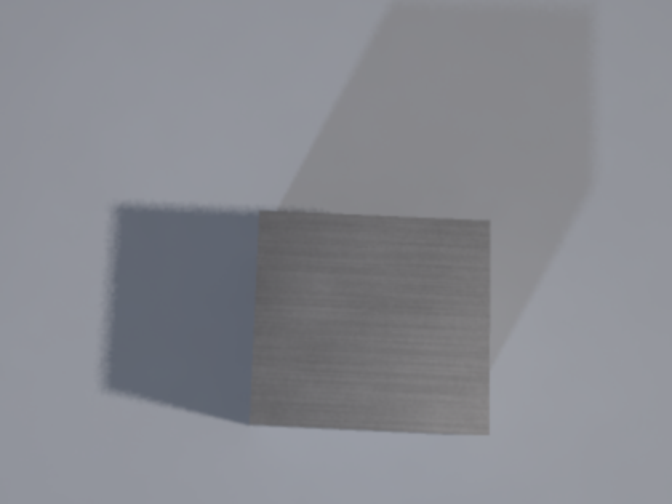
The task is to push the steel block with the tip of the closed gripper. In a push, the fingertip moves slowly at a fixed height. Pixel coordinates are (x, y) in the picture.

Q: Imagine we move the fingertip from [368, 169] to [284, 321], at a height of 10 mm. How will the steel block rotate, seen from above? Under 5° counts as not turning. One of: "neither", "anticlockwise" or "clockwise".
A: anticlockwise
